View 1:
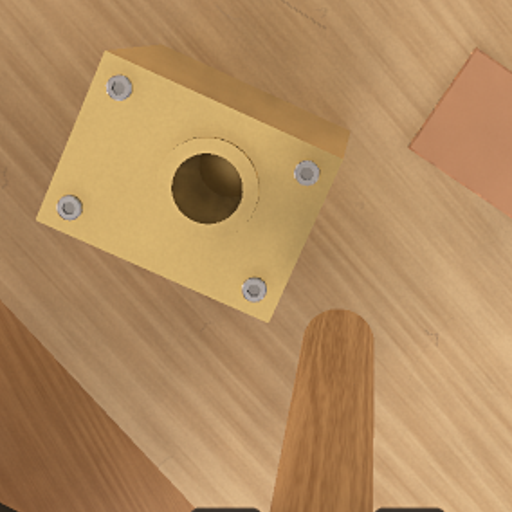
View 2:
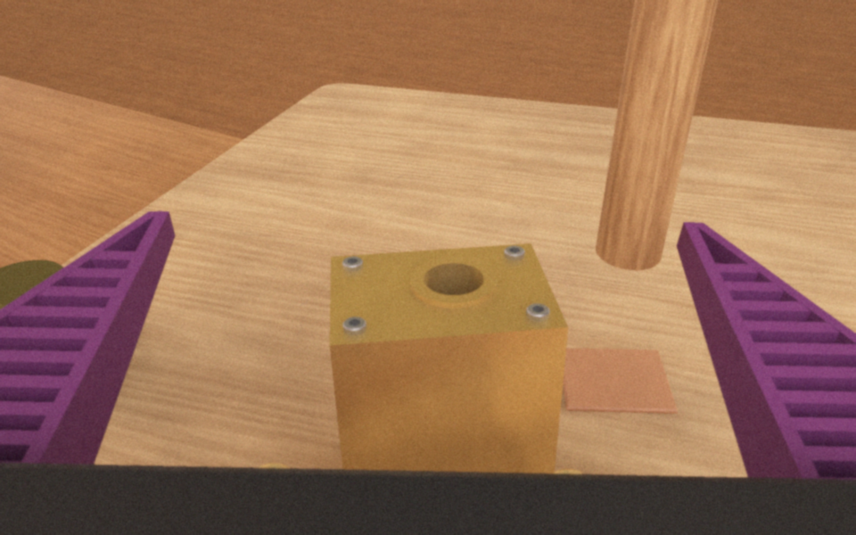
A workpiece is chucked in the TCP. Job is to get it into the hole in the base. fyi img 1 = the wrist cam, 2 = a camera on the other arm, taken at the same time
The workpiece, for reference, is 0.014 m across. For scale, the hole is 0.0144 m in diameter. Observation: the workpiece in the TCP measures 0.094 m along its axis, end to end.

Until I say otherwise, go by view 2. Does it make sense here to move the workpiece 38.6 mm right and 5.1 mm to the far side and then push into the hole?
Not yet. That move goes the wrong way. Swing the workpiece's back end 2° left and 2° to the far side, pivoting on its leading end. Move the workpiece 38.6 mm left and 5.1 mm to the far side. Then slide it straight in.
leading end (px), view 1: (338, 343)
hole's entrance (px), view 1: (207, 188)
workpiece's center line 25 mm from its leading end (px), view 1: (333, 389)
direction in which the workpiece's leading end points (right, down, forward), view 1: [0.00, -0.25, 0.97]
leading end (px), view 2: (628, 252)
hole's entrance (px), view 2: (453, 278)
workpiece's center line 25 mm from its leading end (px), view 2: (648, 145)
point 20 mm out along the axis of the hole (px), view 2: (453, 203)
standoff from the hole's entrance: 13.0 mm
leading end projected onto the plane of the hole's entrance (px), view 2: (621, 302)
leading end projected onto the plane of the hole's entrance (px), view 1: (340, 326)
